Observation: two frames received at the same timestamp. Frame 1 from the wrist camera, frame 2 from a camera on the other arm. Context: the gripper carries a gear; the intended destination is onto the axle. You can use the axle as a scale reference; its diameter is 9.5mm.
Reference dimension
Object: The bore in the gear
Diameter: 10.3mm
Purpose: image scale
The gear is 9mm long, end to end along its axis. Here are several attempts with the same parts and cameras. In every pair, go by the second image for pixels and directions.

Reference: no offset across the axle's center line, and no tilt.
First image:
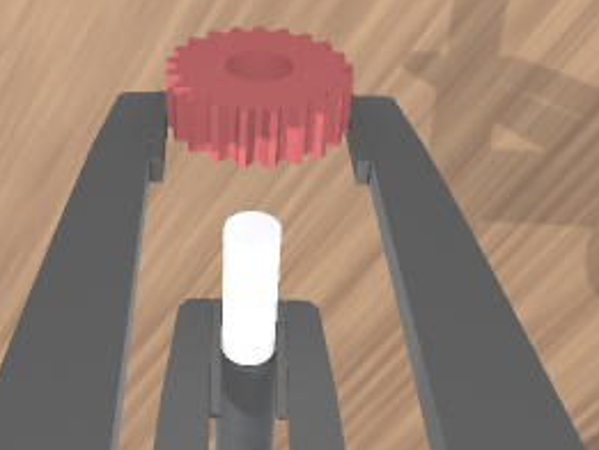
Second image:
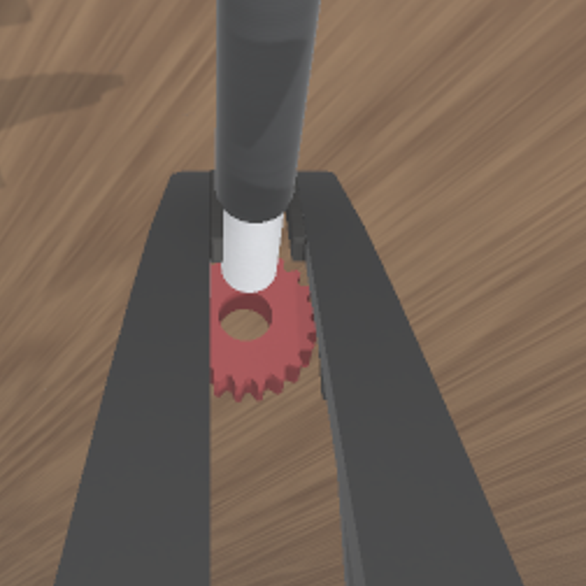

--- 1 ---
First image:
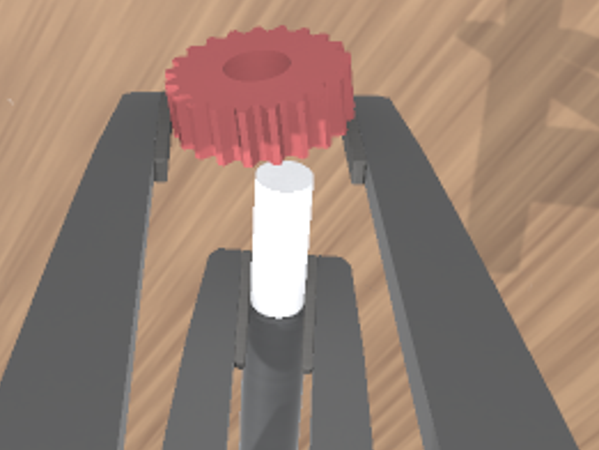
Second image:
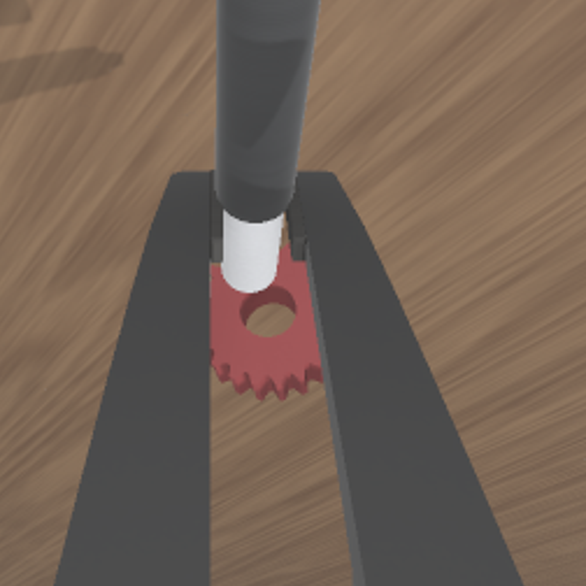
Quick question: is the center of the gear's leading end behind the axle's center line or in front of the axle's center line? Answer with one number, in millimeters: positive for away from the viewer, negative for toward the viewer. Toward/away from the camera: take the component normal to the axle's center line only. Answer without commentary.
-2.2

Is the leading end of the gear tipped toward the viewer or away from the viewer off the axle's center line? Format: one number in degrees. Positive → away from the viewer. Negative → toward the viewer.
-1.3

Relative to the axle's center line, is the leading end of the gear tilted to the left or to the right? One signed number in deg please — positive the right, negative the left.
-8.3

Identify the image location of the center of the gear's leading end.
(268, 310)

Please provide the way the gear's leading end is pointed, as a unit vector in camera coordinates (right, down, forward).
[-0.16, -0.50, -0.85]

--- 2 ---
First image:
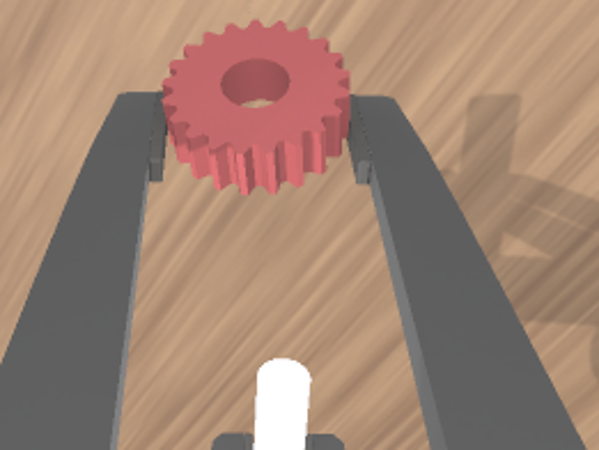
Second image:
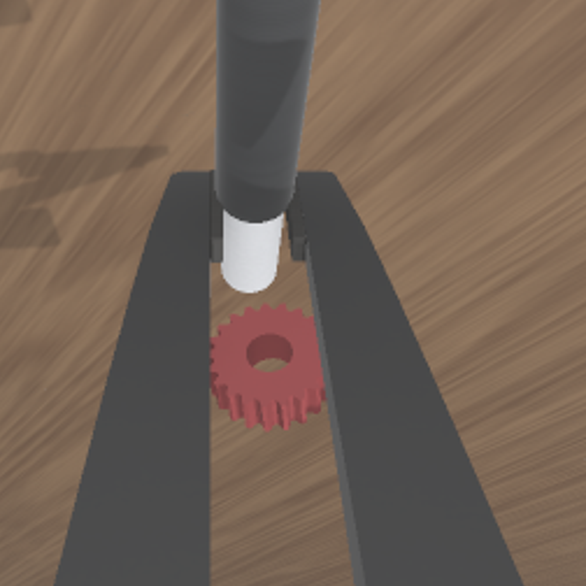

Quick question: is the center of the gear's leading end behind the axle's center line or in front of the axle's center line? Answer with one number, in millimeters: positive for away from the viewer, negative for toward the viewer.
4.3

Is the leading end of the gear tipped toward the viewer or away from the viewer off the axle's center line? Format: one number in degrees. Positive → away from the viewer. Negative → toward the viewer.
15.7

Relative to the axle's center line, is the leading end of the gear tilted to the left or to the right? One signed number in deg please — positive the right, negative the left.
-8.2

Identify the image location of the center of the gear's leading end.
(269, 352)

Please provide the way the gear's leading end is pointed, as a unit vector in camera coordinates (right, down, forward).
[-0.12, -0.73, -0.67]

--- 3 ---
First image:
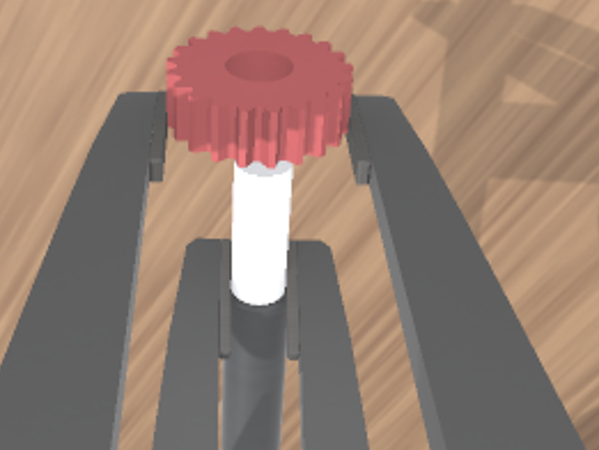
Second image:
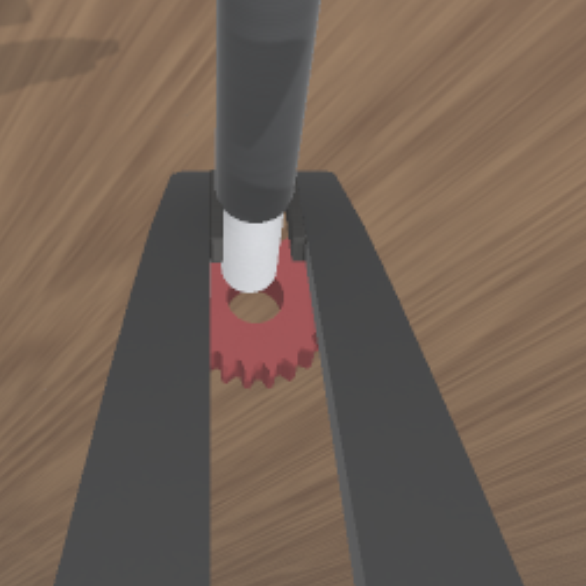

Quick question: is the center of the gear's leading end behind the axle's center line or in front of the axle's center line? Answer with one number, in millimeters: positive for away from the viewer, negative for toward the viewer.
-1.4

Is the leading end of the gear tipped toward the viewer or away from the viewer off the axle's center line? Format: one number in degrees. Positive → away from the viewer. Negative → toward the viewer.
0.0

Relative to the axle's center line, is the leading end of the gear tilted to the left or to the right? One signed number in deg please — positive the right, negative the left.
0.0

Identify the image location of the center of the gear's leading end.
(255, 296)

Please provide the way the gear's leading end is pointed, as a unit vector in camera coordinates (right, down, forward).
[-0.01, -0.51, -0.86]
